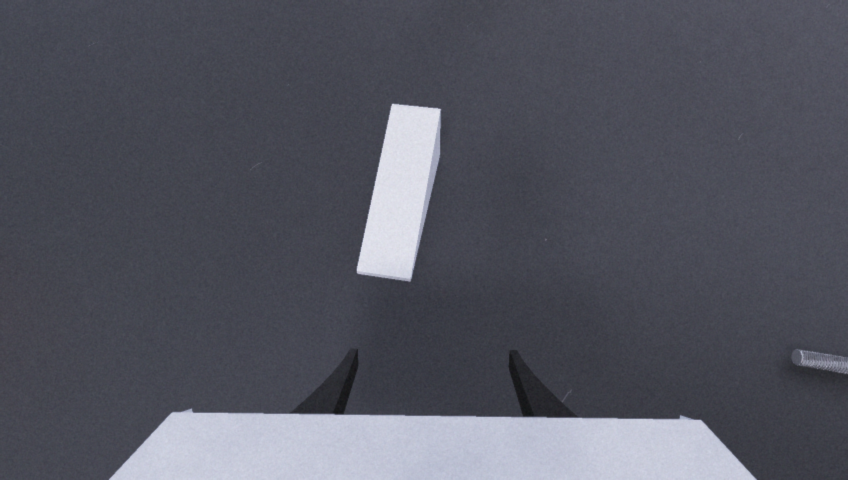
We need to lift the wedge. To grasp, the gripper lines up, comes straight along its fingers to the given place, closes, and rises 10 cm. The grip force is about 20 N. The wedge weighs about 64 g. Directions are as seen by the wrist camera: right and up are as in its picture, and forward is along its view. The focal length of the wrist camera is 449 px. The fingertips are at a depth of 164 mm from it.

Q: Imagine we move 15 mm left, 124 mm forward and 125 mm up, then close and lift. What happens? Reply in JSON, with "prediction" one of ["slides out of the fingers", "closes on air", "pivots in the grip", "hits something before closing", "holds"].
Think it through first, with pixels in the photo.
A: Open fingertips: [363, 111] and [448, 111]
Their height above the table: 37 mm
Way in: clear.
The fingers overlap it by 7 mm from their tips.
Width at the pads: 31 mm
Once gripped, the pads press on it head-on.
Weight: about 64 g
Center of mass: [406, 177]
The pads can hold that.
Answer: {"prediction": "holds"}

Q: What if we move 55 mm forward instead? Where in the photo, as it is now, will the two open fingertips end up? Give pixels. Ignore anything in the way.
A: [374, 327] and [487, 328]

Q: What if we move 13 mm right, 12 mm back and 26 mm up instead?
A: [392, 289] and [555, 290]

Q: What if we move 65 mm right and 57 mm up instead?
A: [535, 199] and [687, 200]

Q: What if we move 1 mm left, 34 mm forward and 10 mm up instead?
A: [367, 313] and [492, 314]

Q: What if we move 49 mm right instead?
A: [492, 356] and [644, 358]

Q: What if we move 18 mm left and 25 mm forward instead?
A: [325, 341] and [455, 342]

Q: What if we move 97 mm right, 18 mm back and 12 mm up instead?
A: [648, 336] and [821, 337]
